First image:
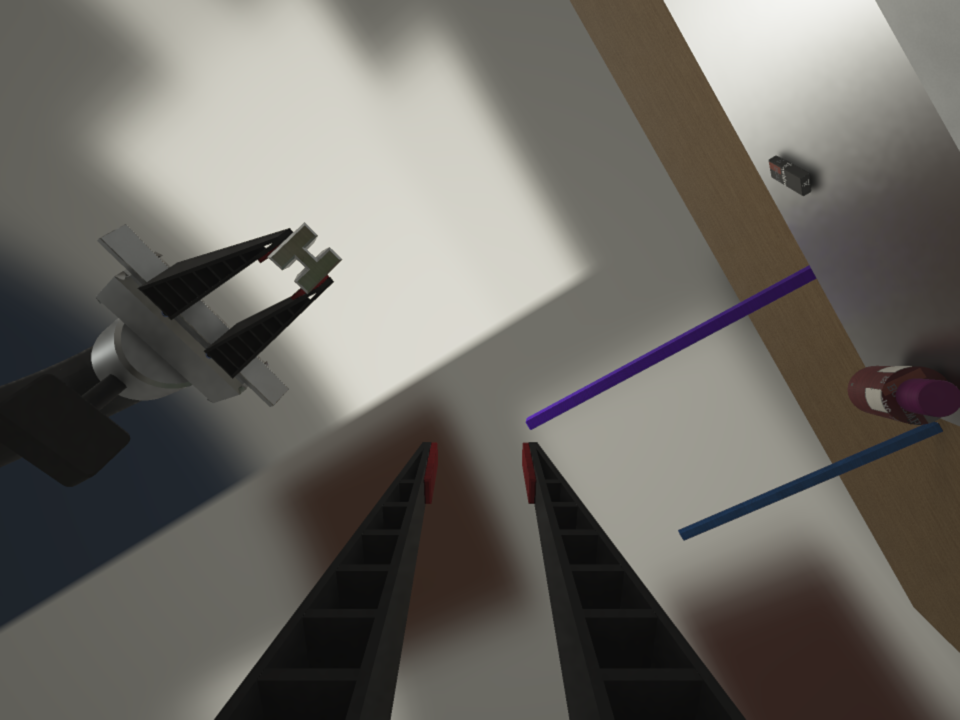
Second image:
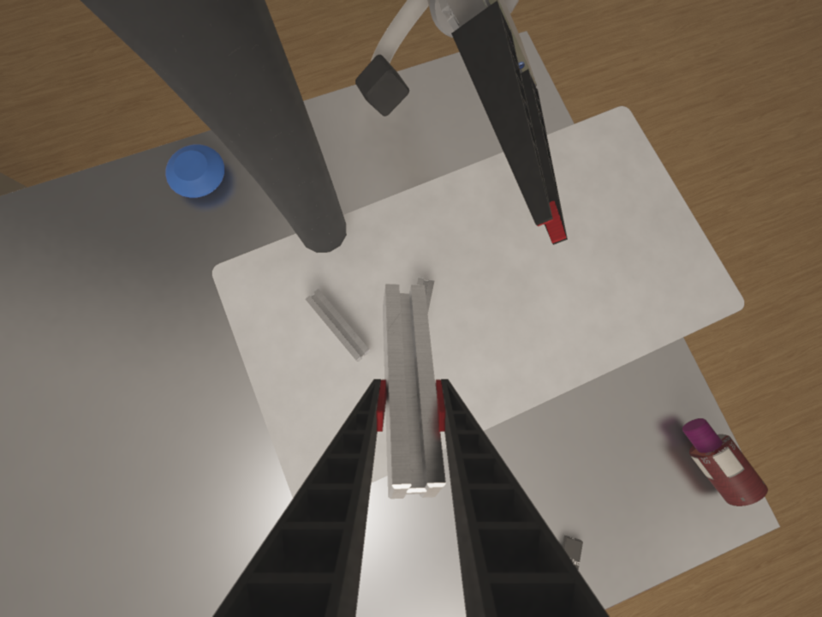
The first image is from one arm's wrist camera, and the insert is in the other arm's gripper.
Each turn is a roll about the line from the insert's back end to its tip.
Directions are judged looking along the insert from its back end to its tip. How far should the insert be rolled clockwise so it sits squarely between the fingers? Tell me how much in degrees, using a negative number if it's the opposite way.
-7
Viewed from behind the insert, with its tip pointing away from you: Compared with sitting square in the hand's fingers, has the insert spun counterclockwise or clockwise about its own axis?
Clockwise
